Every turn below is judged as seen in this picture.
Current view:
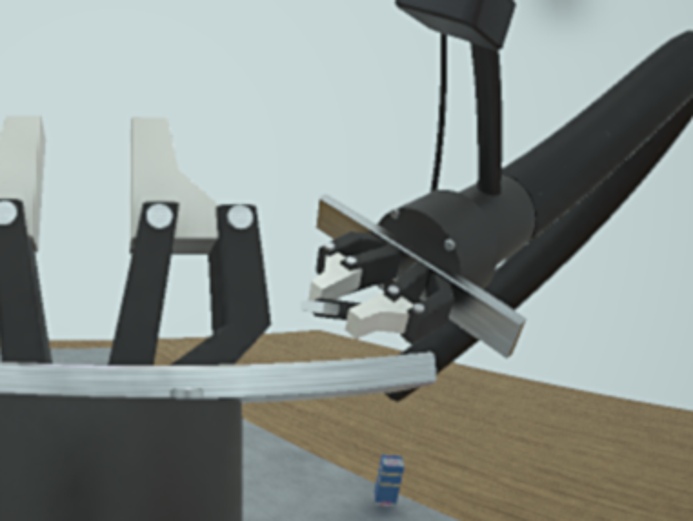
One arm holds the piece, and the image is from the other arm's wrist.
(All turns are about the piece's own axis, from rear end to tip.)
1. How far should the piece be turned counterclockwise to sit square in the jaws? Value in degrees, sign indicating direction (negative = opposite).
-26

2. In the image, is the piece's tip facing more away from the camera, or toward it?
toward
